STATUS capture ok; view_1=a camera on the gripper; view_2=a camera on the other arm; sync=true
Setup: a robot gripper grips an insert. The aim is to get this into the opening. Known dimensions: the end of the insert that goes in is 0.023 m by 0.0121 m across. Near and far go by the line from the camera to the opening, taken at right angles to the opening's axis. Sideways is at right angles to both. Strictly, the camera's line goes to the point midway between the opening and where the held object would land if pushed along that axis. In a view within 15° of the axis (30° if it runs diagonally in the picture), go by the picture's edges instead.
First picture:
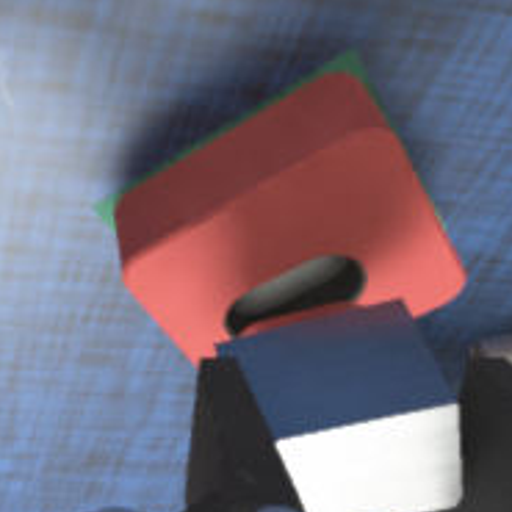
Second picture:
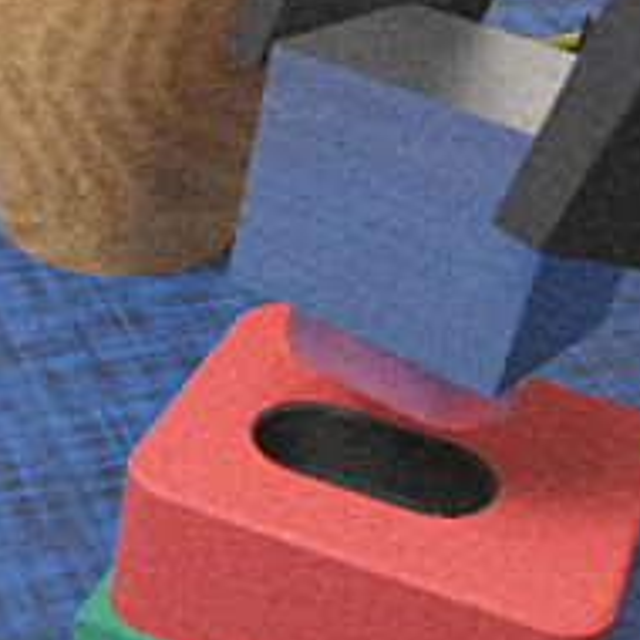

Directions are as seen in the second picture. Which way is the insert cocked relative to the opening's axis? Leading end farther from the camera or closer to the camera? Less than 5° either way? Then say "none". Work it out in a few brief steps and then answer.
Leading end at (394, 373)
20 mm back along its center line: (454, 167)
If it were straight, that would be at (451, 171)
The difference has a component of 4.4 px farther from the camera
At about 4.77 px/mm, that's 4.4 / 4.77 = 0.9 mm
Its rear end leans asin(0.9 / 20) = 3° that way, so its leading end points closer to the camera
Answer: none
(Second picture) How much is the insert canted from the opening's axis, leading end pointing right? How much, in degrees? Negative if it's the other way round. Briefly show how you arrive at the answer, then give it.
Leading end at (394, 373)
20 mm back along its center line: (454, 167)
If it were straight, that would be at (451, 171)
The difference has a component of 1.2 px right
At about 12.11 px/mm, that's 1.2 / 12.11 = 0.1 mm
Its rear end leans asin(0.1 / 20) = 0° that way
Answer: 0
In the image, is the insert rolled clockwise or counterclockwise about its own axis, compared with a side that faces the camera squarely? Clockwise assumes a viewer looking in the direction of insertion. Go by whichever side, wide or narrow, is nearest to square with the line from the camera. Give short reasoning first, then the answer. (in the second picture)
Across its leading end, its midline runs from (299, 329) to (496, 421)
Square to the camera, that would run from (281, 346) to (510, 401)
So it's rolled about 24° clockwise
Answer: Clockwise
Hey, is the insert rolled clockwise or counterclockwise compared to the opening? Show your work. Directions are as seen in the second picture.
Across its leading end, its midline runs from (299, 329) to (496, 421)
Matched to the opening, that would run from (285, 340) to (508, 408)
So it's rolled about 17° clockwise
Answer: Clockwise
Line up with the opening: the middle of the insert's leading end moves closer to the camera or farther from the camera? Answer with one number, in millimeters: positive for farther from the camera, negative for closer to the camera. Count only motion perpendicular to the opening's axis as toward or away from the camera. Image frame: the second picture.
-0.8
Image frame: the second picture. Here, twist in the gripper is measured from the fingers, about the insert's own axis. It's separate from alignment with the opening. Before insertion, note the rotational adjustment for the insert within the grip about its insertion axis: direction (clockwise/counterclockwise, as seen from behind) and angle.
Clockwise, 20°
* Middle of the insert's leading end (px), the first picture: (304, 338)
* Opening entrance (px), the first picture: (293, 302)
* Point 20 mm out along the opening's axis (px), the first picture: (326, 390)
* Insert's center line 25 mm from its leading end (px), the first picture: (346, 459)
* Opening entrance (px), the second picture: (372, 456)
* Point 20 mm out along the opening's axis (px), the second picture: (425, 271)
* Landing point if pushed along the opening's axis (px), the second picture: (371, 451)
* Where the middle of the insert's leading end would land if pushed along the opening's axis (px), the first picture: (290, 300)
